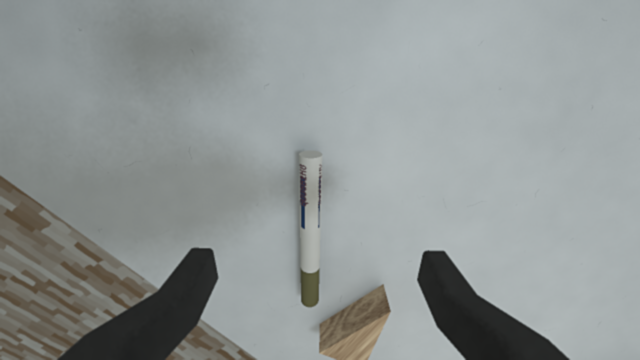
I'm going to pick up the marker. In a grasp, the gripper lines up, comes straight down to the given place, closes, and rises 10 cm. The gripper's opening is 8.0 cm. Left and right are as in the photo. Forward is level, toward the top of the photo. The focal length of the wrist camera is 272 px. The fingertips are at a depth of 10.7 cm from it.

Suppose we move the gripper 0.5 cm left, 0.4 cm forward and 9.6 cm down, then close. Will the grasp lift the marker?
Yes.

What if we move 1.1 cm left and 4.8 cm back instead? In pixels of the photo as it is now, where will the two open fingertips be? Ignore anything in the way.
[209, 344] and [380, 345]

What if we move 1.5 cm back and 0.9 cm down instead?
[228, 277] and [407, 279]

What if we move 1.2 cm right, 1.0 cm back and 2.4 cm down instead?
[261, 245] and [425, 247]
